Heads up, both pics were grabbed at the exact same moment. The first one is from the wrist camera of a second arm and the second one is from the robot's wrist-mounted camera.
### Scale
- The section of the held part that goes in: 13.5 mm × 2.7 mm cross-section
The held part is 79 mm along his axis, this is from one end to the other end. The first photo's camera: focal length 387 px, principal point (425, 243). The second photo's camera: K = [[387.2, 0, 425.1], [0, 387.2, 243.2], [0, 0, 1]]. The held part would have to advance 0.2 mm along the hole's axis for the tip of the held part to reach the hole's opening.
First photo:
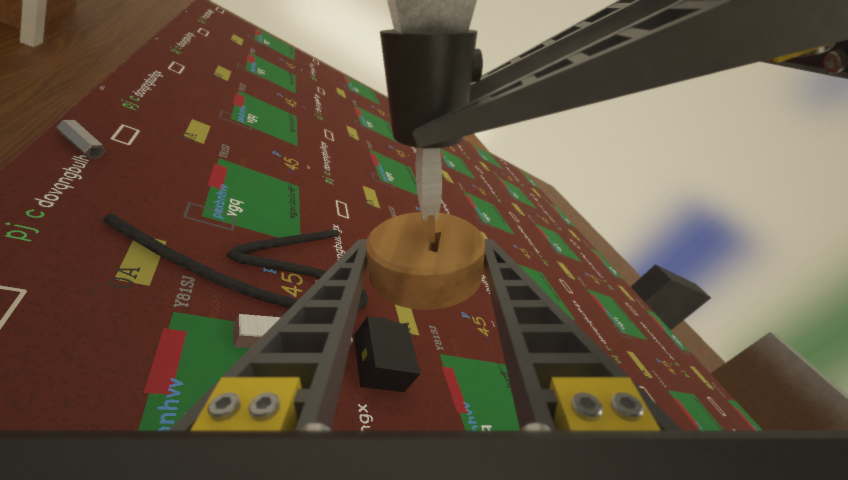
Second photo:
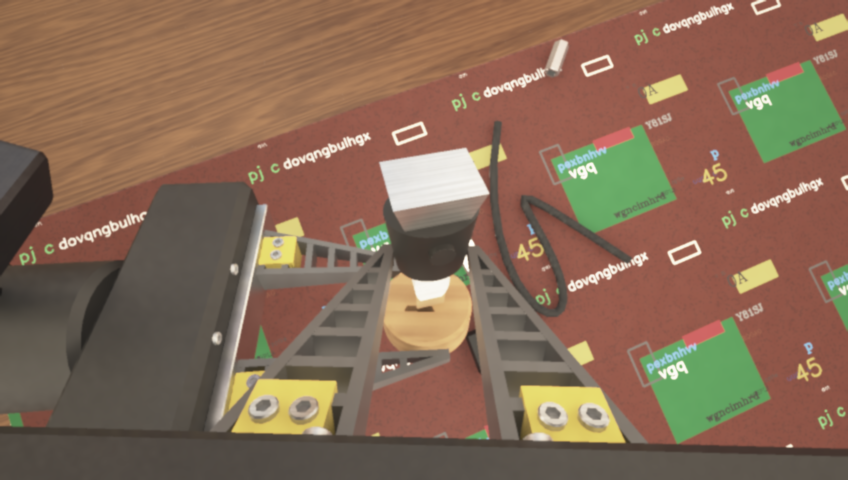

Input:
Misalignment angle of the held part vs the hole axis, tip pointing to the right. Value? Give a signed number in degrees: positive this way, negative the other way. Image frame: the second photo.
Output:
0
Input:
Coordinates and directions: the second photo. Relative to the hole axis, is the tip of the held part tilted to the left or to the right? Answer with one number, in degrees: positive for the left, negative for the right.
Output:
0
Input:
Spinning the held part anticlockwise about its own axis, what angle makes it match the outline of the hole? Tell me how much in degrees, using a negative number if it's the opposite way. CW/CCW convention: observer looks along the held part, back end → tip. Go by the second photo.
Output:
-16
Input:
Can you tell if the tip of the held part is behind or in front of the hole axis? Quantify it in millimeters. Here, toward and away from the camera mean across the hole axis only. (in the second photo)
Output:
3 mm behind
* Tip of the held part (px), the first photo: (428, 234)
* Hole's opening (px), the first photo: (434, 241)
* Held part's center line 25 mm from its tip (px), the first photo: (428, 169)
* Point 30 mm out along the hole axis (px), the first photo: (435, 160)
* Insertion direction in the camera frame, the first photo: [0.01, 0.85, 0.52]
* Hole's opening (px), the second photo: (419, 308)
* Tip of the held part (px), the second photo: (429, 303)
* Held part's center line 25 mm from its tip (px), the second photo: (430, 273)
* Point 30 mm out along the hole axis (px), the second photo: (418, 272)
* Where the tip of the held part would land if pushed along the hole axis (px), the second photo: (429, 303)
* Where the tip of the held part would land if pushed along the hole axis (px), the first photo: (428, 234)
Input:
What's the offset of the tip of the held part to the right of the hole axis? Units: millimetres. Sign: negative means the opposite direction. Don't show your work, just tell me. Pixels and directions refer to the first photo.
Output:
-2
